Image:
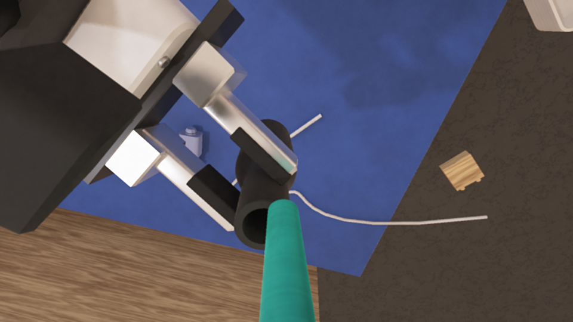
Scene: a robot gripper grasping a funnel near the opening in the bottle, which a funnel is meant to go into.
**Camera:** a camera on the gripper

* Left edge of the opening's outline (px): (242, 227)
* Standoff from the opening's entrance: 4 mm
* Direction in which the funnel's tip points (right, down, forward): [-0.04, -0.51, 0.86]
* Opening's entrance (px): (263, 226)
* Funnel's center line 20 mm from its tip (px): (284, 256)

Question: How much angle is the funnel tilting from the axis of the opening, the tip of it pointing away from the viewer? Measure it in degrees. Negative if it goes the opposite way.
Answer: -10

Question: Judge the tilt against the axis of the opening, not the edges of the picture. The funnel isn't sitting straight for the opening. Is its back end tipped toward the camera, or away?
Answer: Away
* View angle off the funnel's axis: 41°

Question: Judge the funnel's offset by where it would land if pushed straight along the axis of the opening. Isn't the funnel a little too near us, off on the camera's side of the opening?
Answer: Yes
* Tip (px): (283, 211)
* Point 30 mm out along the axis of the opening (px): (260, 288)
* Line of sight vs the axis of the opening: 34°
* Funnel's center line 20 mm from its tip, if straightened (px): (285, 247)
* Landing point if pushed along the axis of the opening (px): (282, 205)
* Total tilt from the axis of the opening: 10°
